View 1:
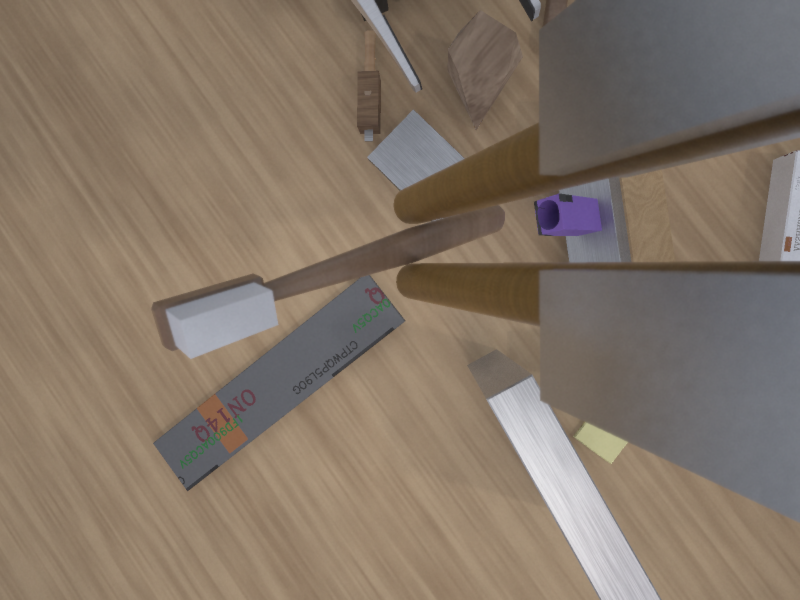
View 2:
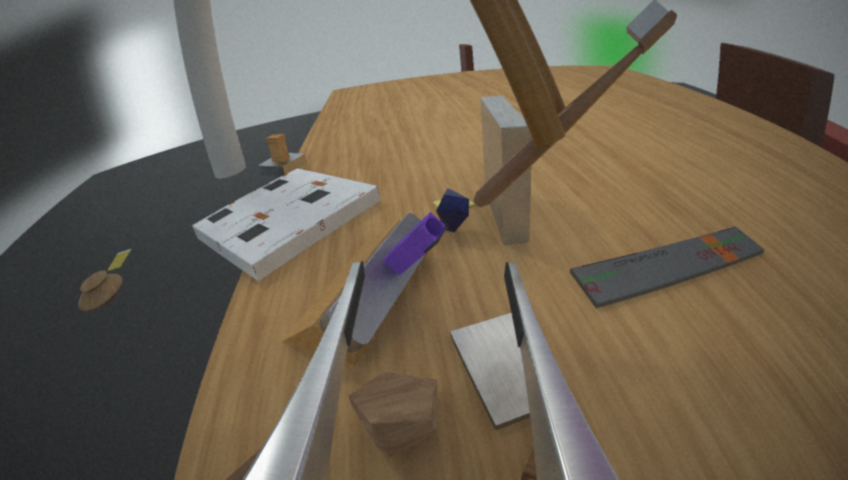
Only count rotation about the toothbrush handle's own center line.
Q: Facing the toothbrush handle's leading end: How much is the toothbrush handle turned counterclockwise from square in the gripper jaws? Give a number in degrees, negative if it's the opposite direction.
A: 12

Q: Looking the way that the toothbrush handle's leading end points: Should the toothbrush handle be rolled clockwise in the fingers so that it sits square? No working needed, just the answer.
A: No
